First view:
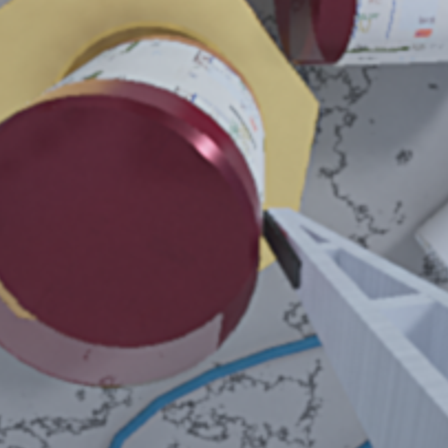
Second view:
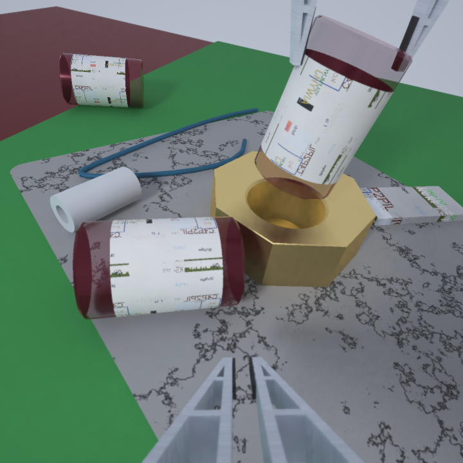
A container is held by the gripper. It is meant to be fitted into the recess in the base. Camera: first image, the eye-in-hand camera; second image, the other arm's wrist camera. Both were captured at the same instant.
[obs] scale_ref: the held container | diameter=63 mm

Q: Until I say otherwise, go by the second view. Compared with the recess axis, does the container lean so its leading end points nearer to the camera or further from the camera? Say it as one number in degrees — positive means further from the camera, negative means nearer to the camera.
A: -5.7
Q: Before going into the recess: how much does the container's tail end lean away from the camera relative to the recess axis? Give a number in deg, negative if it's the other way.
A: +5.7
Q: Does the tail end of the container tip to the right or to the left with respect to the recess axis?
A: right
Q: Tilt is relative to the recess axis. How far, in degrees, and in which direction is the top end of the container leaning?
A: 11.1° to the right
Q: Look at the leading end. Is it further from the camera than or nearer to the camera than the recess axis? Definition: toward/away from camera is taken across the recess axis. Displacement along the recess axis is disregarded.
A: nearer
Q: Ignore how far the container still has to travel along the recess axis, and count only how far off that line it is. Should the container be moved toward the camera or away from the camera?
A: away from the camera
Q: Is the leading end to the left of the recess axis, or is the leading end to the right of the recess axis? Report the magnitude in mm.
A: left, 1.4 mm
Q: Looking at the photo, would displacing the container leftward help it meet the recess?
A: No
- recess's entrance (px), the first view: (148, 122)
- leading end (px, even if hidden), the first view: (162, 134)
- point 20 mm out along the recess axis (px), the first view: (152, 136)
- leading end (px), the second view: (291, 176)
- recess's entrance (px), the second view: (286, 200)
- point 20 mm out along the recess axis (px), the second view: (292, 180)
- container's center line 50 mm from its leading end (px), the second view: (323, 115)
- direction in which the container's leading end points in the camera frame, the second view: [-0.33, 0.73, 0.60]
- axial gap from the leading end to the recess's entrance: 24.9 mm
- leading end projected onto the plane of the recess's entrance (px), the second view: (284, 202)
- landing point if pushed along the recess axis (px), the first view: (155, 117)
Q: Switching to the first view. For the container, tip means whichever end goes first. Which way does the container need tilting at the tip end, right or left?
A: Left
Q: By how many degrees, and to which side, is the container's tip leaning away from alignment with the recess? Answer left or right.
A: 12.5 degrees, right
